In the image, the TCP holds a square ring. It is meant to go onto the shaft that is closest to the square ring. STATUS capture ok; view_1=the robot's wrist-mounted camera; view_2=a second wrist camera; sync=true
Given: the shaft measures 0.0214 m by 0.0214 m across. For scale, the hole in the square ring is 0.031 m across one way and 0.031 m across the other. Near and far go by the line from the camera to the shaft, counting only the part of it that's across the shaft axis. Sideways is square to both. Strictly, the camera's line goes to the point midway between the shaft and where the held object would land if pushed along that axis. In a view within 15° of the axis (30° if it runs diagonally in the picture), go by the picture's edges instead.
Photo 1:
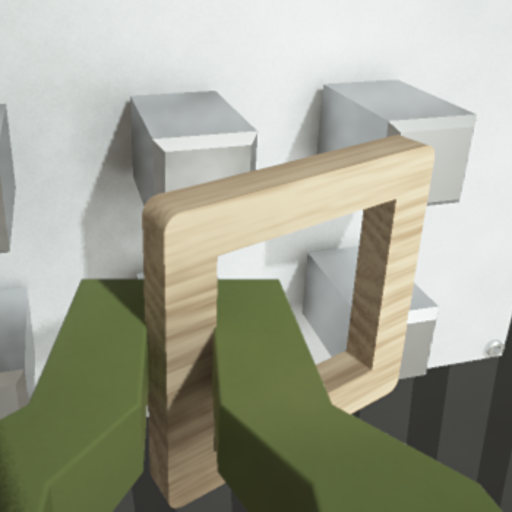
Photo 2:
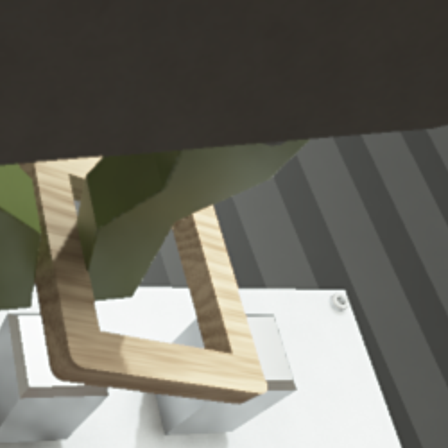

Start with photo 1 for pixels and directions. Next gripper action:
Tilt the square ring's rear end 18° to the left, pivoting on its leading end. Then push it straight on.
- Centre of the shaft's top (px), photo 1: (208,188)
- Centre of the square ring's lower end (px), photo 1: (280,301)
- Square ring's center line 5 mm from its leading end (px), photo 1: (303,319)
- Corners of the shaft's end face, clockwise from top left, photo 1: (165,151), (251,144), (247,222), (166,231)
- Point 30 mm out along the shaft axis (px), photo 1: (258,268)
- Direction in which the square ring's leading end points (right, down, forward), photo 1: [-0.51, -0.31, 0.80]
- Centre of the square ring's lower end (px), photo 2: (130,281)
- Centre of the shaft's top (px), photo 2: (60,350)
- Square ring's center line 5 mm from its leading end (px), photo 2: (149,267)
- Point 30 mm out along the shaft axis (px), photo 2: (108,281)
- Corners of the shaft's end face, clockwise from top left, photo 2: (18,316), (89,316), (102,384), (29,386)
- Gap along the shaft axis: 35 mm
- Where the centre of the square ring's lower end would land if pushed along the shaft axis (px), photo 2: (70,361)
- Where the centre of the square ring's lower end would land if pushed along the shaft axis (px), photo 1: (216,200)
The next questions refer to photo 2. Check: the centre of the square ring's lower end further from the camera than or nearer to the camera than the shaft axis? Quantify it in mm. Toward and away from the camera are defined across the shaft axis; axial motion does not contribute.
1 mm nearer
